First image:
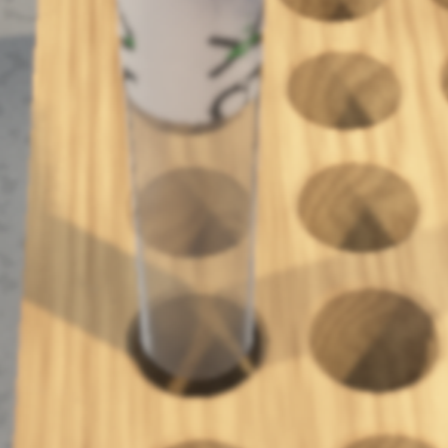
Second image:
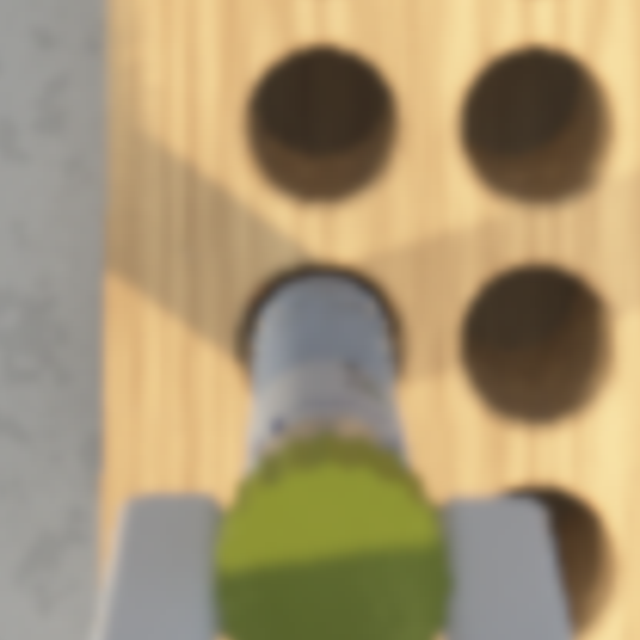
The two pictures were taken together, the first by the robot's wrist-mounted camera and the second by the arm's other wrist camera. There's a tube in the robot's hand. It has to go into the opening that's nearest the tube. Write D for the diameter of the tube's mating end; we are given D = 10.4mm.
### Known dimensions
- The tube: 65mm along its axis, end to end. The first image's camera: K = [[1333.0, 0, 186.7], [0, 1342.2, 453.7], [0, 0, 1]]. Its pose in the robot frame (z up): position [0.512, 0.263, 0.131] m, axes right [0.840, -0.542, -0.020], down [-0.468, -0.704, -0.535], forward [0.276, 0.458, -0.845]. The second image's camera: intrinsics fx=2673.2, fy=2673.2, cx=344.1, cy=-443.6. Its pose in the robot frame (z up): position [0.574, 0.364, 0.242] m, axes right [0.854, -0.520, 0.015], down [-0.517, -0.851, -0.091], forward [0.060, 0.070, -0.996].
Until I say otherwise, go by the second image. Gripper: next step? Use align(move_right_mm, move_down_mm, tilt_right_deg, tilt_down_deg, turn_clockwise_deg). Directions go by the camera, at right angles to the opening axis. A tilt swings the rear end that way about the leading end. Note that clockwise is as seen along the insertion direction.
align(0.0, 0.1, 0, 0, 0)
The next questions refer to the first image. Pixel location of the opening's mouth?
(197, 340)
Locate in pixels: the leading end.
(197, 338)
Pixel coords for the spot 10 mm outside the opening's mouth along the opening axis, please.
(195, 271)
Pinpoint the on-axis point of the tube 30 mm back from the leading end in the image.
(192, 95)
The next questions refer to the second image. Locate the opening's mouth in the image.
(321, 344)
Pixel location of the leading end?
(321, 342)
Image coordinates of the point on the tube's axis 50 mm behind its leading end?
(329, 512)
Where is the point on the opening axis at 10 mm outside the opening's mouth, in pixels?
(322, 371)
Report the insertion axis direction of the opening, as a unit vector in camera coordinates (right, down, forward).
[-0.02, 0.09, 1.00]
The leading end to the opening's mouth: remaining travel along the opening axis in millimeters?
0.2 mm
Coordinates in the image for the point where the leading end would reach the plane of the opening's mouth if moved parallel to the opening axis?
(321, 342)
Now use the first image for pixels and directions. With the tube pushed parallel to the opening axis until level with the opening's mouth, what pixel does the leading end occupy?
(197, 339)
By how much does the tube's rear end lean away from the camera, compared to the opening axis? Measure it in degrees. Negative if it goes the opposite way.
0
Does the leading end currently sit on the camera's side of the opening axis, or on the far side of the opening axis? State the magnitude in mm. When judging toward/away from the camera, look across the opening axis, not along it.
far side, 0.1 mm
